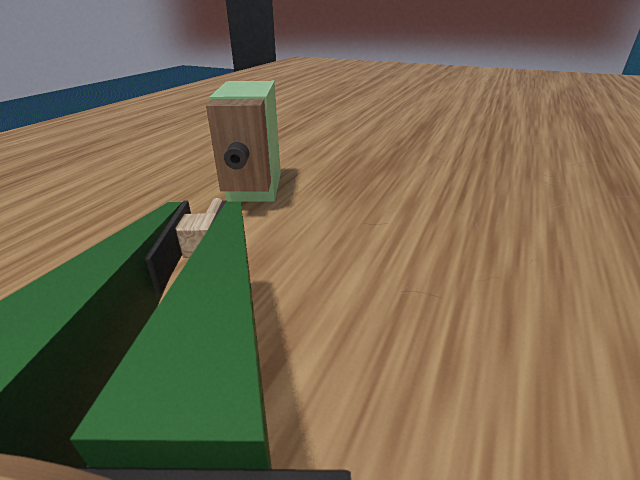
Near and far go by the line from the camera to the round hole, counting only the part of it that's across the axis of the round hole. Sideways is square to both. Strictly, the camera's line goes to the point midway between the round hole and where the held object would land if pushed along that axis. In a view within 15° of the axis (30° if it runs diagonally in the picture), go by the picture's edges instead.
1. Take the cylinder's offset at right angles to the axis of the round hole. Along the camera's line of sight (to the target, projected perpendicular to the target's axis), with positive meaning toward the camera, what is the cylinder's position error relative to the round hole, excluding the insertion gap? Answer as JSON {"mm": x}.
{"mm": -2.1}
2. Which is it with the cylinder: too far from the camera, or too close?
Too far from the camera, 2.1 mm.
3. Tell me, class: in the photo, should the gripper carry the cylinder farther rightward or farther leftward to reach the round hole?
It should carry it farther leftward.
